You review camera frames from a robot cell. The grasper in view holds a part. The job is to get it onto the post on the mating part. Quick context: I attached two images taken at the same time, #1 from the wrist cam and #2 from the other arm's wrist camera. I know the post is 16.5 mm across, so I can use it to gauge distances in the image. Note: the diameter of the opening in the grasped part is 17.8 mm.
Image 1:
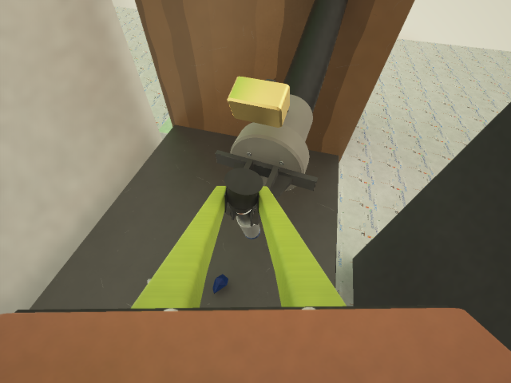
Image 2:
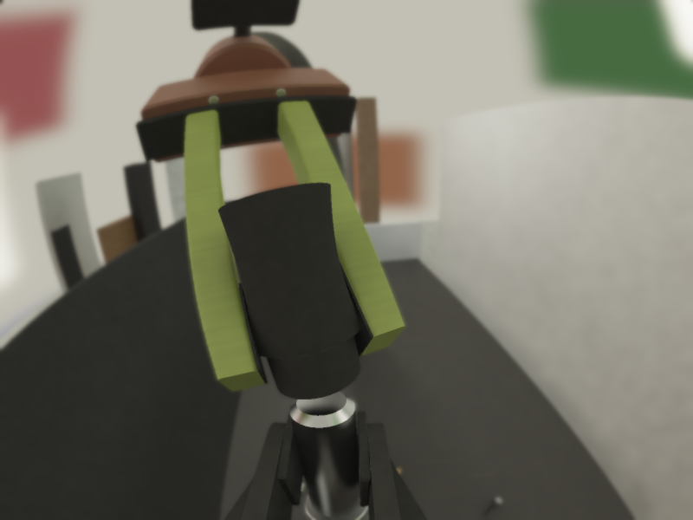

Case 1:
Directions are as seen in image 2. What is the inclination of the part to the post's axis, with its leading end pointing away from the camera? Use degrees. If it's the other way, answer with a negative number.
1

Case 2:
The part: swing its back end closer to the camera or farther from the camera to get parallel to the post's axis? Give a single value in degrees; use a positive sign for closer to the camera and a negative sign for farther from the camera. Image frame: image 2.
-1

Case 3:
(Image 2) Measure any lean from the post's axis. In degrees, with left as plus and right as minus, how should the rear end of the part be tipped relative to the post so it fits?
-9°

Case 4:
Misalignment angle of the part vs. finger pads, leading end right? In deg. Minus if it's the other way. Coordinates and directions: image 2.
2
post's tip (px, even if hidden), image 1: [242, 204]
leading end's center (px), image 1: [241, 201]
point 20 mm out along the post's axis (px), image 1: [239, 196]
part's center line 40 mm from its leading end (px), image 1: [243, 182]
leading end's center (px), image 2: [318, 375]
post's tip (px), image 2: [321, 401]
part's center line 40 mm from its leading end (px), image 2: [275, 203]
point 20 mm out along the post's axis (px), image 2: [313, 326]
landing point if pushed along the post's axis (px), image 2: [321, 401]
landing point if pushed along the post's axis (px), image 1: [242, 204]
